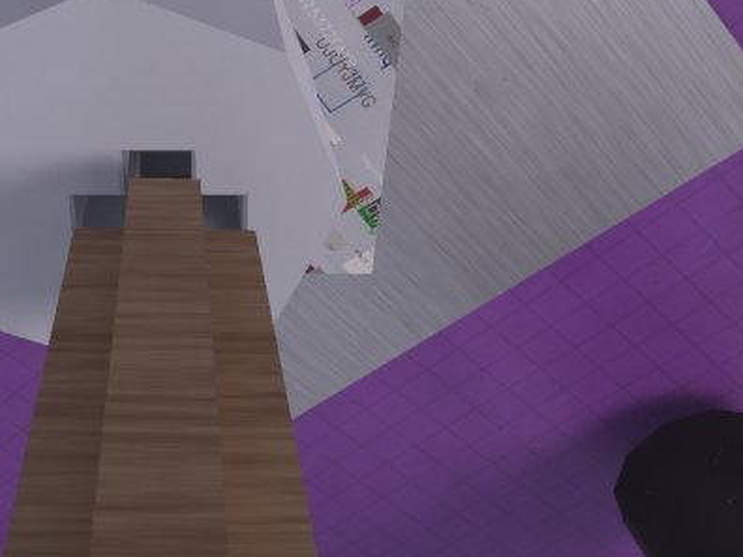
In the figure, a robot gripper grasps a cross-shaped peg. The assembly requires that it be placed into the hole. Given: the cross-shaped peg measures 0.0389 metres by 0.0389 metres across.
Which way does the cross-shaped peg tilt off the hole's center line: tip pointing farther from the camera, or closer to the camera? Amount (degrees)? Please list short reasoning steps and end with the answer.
If it were straight, the cross-shaped peg would be seen about 39° from end-on
It's seen about 31° from end-on
Its back end leans 39 - 31 = 8° closer to the camera, so its tip points farther from the camera
Final answer: 8 degrees farther

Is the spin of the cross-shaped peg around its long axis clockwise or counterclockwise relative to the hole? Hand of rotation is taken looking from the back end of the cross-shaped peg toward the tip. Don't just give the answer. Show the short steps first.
Across its tip, its midline runs from (75, 258) to (253, 260)
Matched to the hole, that would run from (75, 260) to (253, 258)
So it's rolled about 2° clockwise
Final answer: Clockwise

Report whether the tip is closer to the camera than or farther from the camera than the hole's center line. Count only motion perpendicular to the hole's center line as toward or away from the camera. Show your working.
Tip at (164, 259), hole at (158, 224)
Gap along the axis ≈ 16.1 mm
Pushed straight in, it lands at (166, 215)
Its miss has a component of 10.1 px closer to the camera
Scale that way ≈ 3.44 px/mm
Offset = 10.1 / 3.44 = 2.9 mm
Final answer: Closer

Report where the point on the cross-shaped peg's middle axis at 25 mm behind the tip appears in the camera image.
(163, 328)
